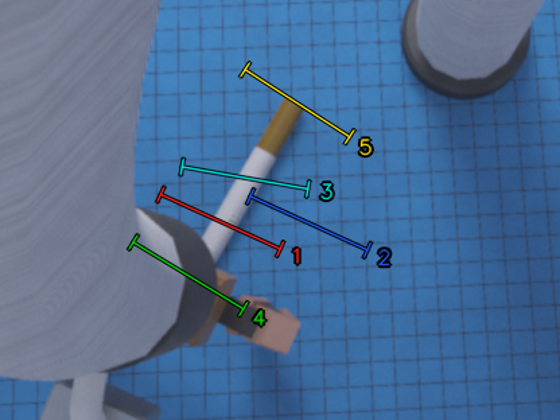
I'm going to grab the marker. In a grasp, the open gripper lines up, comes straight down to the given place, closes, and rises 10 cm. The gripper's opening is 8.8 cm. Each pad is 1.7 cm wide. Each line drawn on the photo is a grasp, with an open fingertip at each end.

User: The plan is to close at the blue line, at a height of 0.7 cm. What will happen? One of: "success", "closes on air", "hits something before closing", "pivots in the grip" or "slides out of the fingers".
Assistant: hits something before closing
